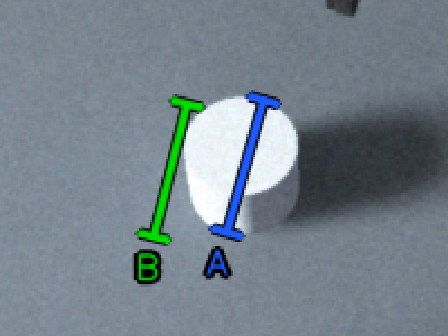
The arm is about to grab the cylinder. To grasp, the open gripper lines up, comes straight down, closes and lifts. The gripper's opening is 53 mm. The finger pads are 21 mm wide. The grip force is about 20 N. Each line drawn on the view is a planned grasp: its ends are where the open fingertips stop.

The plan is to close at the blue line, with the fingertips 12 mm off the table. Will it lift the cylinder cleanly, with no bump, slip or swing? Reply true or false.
true
